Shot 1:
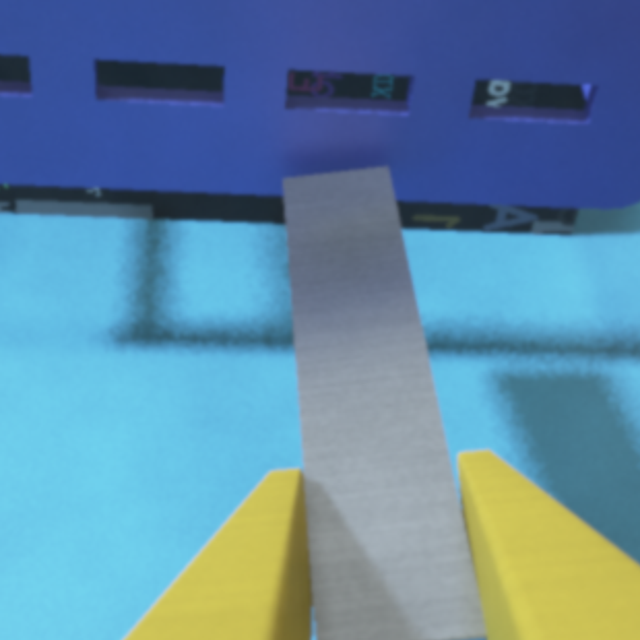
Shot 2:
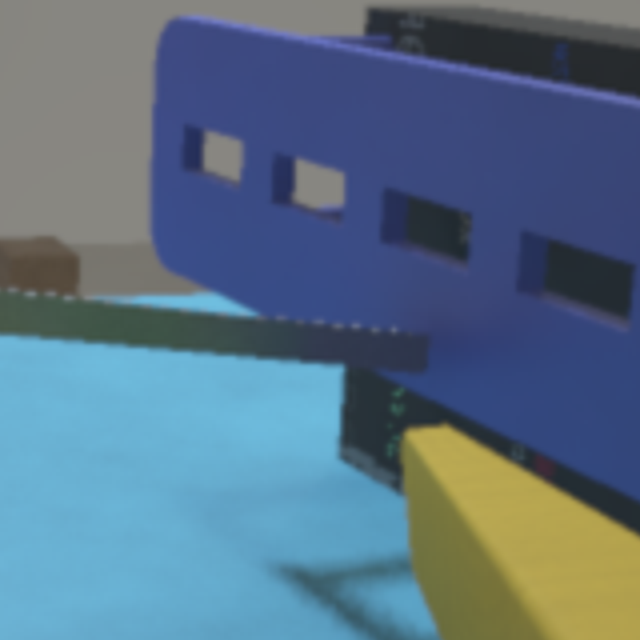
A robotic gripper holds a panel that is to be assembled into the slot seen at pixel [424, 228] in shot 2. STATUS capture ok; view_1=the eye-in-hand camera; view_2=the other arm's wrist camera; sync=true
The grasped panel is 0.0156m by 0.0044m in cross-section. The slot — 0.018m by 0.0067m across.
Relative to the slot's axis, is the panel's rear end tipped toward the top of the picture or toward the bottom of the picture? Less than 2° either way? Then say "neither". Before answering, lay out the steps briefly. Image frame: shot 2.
Tip at [389, 349]
30 mm back along its center line: [158, 326]
If it were straight, that would be at [152, 370]
The difference has a component of 43.6 px toward the top of the picture
At about 9.29 px/mm, that's 43.6 / 9.29 = 4.7 mm
Its rear end leans asin(4.7 / 30) = 9° that way, so its tip points toward the bottom of the picture
Answer: Up

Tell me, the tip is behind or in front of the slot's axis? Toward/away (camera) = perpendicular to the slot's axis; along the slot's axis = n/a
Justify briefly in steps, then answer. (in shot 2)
Shot 2: tip at [389, 349], slot at [424, 228]
Shot 1: tip at [336, 184], slot at [349, 92]
Let g be the gap along the axis, d the offset away from shot 2's camera, and s the offset downward in shot 2
s ≈ 13.5 mm
In shot 2 it looks 4.7 mm out along the axis: 0.83 g + 0.55 d - 0.02 s = 4.7
In shot 1 it looks -3.1 mm across the axis (right is positive): -1.0 d + 0.09 s = -3.1
Solving: g = 3.1 mm, d = 4.3 mm
Answer: Behind

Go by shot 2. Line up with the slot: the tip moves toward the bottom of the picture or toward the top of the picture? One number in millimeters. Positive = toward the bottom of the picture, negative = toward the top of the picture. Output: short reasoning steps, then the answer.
Tip at [389, 349], slot at [424, 228]
Gap along the axis ≈ 3.1 mm
Pushed straight in, it lands at [412, 347]
Its miss has a component of 117.7 px toward the bottom of the picture
Scale that way ≈ 8.74 px/mm
Offset = 117.7 / 8.74 = 13.5 mm
Answer: -13.5

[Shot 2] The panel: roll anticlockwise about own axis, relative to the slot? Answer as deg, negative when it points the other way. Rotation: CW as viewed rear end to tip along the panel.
10

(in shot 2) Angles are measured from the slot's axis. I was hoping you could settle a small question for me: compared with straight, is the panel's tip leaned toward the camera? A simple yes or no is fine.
No

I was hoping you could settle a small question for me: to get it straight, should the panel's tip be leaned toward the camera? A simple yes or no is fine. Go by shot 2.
Yes
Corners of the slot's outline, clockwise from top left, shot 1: [287, 69], [414, 75], [408, 115], [284, 109]
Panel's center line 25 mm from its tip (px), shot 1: [349, 275]
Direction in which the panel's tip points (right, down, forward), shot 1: [-0.08, -0.57, 0.82]
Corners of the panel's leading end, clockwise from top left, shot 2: [353, 326], [431, 335], [427, 374], [349, 362]
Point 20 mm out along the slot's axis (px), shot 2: [268, 237]
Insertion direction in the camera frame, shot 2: [0.91, -0.06, 0.40]
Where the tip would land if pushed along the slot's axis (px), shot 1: [335, 172]

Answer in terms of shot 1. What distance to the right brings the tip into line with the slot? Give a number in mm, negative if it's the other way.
3.0
